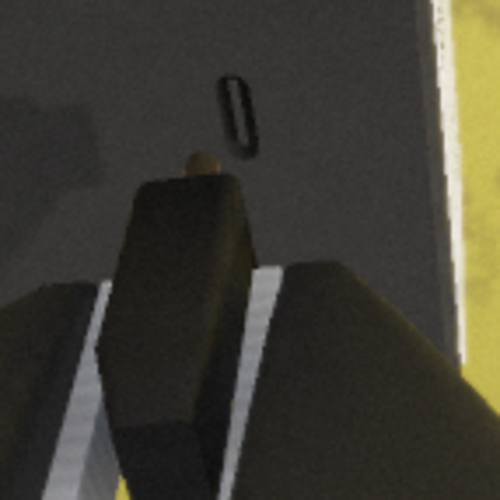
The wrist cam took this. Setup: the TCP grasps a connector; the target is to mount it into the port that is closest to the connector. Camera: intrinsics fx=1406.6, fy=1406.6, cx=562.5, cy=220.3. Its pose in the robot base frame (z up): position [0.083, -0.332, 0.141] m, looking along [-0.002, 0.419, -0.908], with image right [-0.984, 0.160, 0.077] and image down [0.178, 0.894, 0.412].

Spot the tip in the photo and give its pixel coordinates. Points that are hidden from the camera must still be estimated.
[210, 197]
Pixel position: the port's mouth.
[237, 118]
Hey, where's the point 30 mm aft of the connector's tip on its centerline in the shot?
[168, 447]
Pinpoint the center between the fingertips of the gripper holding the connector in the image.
[201, 302]
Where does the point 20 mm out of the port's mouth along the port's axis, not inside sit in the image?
[210, 270]
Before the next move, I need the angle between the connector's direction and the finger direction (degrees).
9.7°
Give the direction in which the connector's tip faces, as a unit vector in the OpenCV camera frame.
[-0.13, -0.50, 0.85]
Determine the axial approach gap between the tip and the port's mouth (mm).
12 mm
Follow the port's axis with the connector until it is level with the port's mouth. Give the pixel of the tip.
[227, 109]
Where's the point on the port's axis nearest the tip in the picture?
[221, 207]
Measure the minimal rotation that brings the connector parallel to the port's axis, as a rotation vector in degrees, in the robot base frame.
[-7, 4, -1]
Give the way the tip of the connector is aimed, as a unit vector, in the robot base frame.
[0.04, -0.11, -0.99]
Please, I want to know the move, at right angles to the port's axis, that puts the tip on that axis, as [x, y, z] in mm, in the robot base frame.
[-0.5, 1.0, -0.2]
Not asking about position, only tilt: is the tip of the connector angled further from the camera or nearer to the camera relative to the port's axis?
further
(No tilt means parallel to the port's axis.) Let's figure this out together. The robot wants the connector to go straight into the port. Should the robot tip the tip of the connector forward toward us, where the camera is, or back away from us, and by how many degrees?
Forward toward us, 7.7 degrees.
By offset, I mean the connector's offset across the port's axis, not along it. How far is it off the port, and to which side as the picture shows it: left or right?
1 mm to the left
